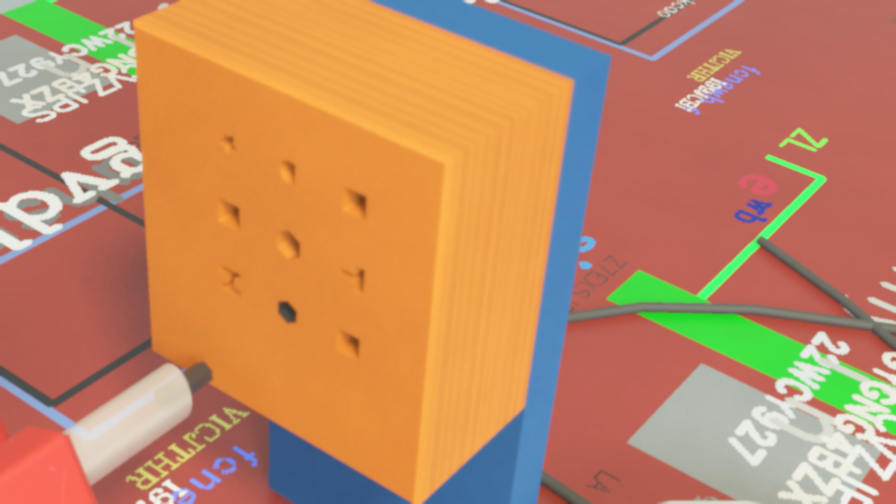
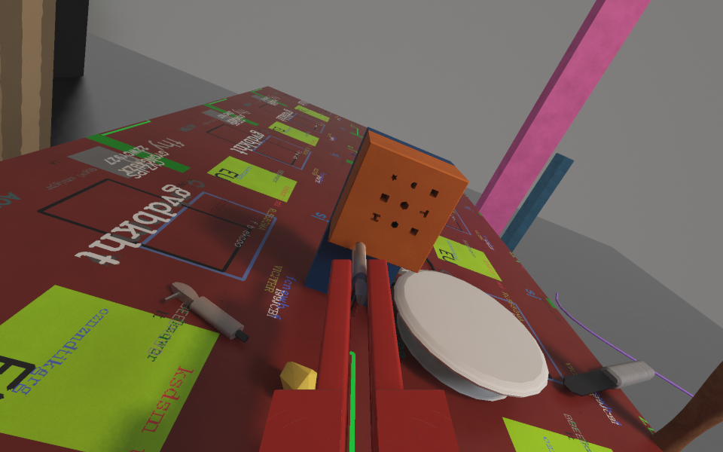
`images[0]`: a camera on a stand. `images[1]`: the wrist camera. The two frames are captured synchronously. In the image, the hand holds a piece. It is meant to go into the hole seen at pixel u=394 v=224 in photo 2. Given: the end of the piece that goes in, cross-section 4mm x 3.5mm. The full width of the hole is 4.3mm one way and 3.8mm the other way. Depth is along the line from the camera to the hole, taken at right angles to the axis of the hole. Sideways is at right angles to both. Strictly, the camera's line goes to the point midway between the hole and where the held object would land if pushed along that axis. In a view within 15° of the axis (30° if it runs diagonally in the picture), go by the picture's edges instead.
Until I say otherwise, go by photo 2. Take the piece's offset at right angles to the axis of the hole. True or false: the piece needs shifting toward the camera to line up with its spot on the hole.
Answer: True
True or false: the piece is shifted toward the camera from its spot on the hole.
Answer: False
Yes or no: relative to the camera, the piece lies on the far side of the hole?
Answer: Yes
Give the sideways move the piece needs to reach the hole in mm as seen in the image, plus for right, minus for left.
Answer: +21.3 mm
